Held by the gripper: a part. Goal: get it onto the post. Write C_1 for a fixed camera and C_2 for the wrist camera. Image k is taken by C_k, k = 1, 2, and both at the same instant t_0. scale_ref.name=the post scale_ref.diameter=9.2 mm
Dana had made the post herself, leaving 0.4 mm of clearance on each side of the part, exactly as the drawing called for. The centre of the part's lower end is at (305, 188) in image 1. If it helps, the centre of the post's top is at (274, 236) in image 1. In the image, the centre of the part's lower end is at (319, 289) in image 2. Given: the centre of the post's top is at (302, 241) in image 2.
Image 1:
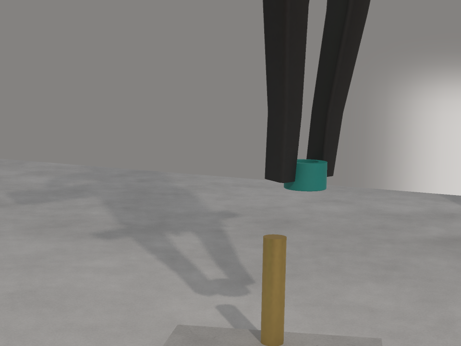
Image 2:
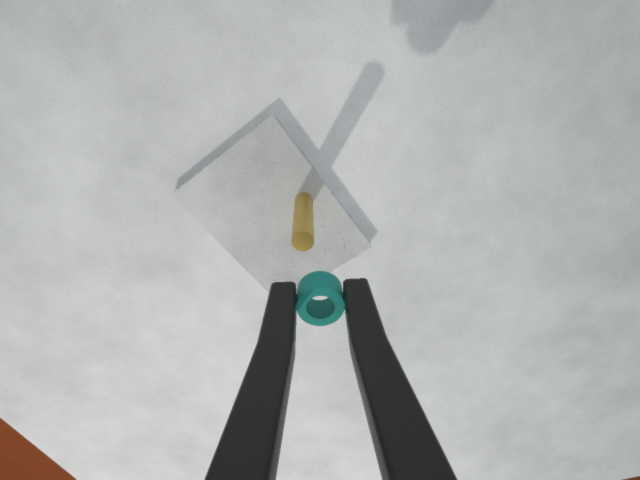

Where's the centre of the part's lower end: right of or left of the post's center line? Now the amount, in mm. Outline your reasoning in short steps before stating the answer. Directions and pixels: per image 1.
Leading end at (305, 188), post at (274, 236)
Gap along the axis ≈ 19.7 mm
Pushed straight on, it lands at (303, 238)
Its miss has a component of 28.6 px right
Scale that way ≈ 2.56 px/mm
Offset = 28.6 / 2.56 = 11.2 mm
So: Right, 11.2 mm

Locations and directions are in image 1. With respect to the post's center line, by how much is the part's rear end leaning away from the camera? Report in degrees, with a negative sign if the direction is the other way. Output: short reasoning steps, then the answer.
If it were straight, the part would be seen about 82° from end-on
It's seen about 82° from end-on
Its rear end leans 82 - 82 = 0°
So: 0

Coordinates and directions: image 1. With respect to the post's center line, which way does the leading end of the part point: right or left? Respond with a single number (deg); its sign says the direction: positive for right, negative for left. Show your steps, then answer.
Leading end at (305, 188)
10 mm back along its center line: (305, 162)
If it were straight, that would be at (305, 162)
The difference has a component of 0.0 px right
At about 2.61 px/mm, that's 0.0 / 2.61 = 0.0 mm
Its rear end leans asin(0.0 / 10) = 0° that way
So: 0
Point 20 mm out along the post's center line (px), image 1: (276, 186)
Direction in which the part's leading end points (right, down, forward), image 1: [-0.02, 0.99, 0.13]
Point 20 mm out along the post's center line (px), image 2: (301, 268)
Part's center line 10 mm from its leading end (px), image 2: (320, 306)
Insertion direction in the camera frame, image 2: [-0.03, -0.48, 0.88]
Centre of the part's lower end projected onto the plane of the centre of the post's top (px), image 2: (318, 260)
